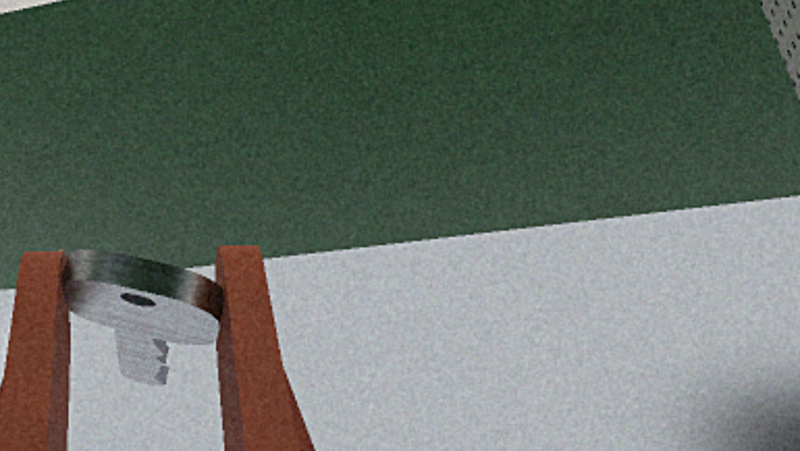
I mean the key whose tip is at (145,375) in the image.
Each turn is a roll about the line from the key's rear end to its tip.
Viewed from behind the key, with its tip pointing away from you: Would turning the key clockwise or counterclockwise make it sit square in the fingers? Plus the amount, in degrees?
counterclockwise, 15 deg
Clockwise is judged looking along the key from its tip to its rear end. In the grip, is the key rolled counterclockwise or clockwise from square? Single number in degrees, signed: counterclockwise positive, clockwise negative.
15
